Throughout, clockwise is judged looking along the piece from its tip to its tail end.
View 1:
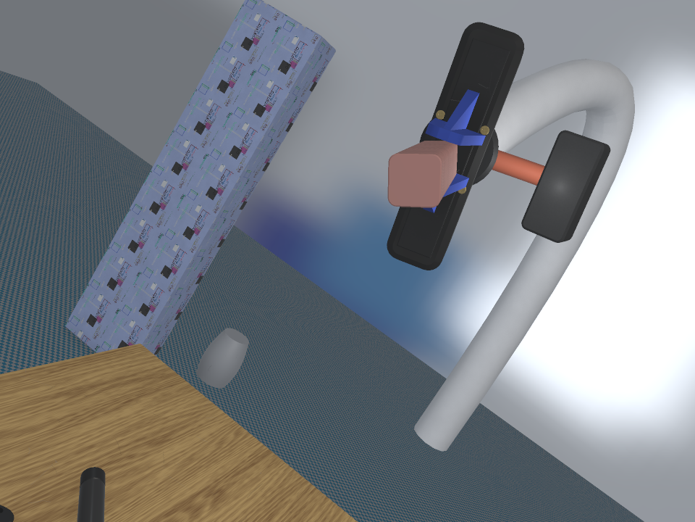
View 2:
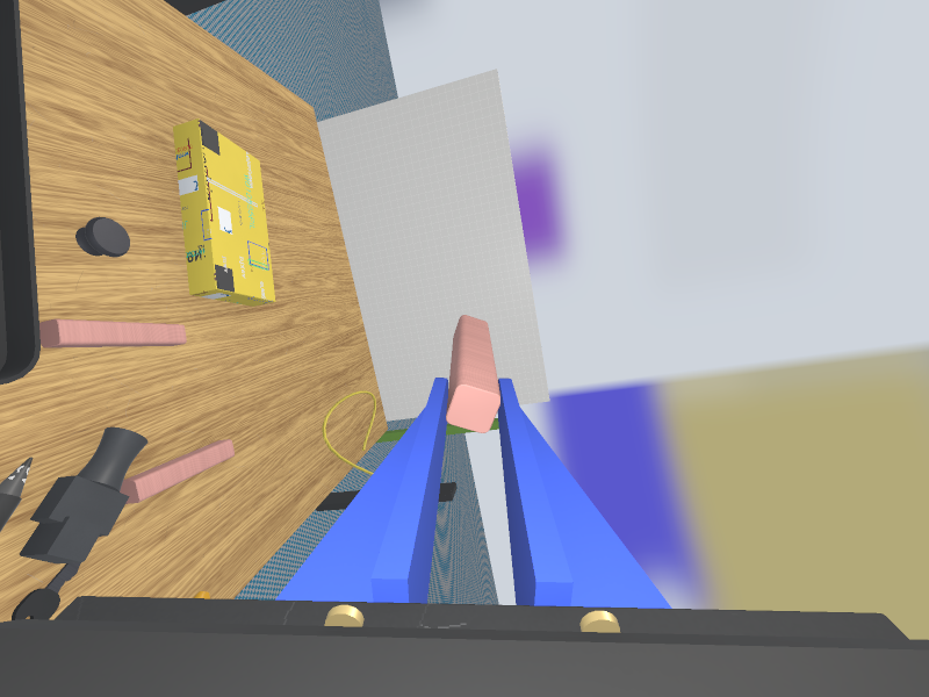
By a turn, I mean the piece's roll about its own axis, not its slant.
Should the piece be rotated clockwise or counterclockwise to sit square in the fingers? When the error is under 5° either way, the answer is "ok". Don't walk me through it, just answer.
Clockwise
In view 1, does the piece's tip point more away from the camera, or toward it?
Toward
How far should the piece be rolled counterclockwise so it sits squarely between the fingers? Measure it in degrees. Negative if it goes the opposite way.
-18
